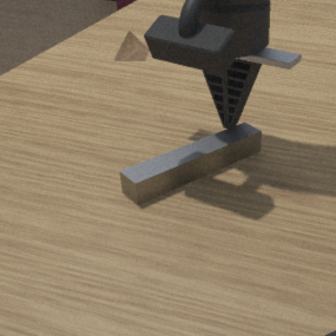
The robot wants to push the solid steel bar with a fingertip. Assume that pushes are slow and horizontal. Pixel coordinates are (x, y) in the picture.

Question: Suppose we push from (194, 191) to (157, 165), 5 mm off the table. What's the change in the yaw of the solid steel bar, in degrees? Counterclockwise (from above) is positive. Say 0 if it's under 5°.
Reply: -34
